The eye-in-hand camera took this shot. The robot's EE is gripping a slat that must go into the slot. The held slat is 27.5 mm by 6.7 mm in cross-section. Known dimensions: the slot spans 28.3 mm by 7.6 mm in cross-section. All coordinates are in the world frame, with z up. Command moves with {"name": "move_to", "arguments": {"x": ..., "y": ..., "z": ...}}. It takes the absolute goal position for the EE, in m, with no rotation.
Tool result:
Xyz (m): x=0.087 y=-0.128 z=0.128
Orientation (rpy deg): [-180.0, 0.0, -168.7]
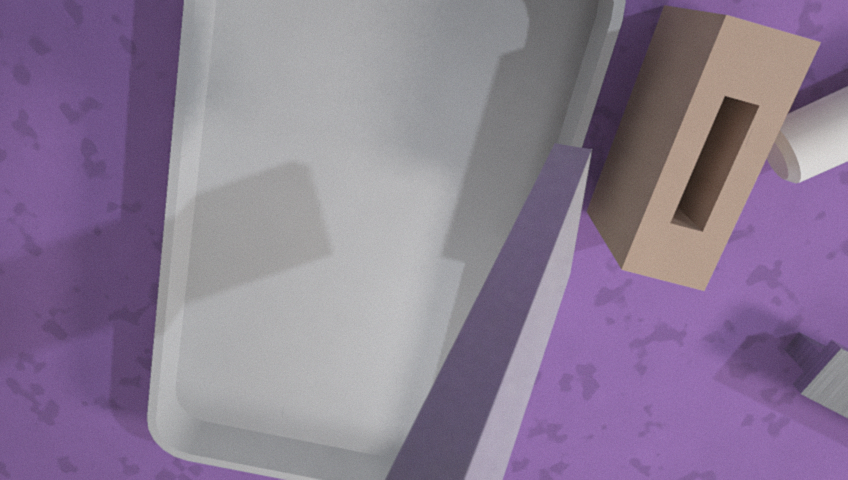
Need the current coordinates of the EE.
x=0.087 y=-0.128 z=0.128

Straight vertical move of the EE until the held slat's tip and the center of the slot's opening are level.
{"name": "move_to", "arguments": {"x": 0.087, "y": -0.128, "z": 0.113}}
